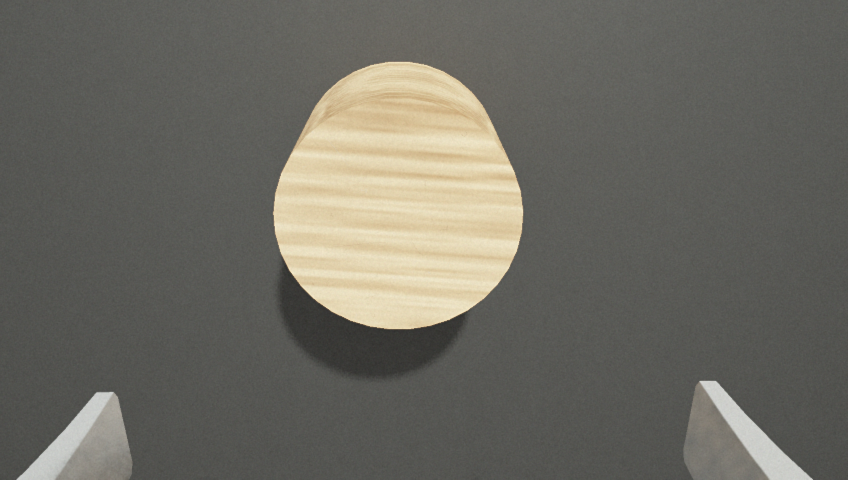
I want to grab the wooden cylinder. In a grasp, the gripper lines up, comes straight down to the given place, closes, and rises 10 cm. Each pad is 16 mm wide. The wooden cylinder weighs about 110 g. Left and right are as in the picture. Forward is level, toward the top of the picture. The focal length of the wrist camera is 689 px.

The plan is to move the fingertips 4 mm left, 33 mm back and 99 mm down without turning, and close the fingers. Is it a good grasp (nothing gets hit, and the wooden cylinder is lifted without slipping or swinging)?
No

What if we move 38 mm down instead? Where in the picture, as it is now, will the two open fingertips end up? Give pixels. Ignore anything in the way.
[190, 312] and [623, 305]

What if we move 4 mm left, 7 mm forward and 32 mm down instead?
[159, 298] and [618, 291]
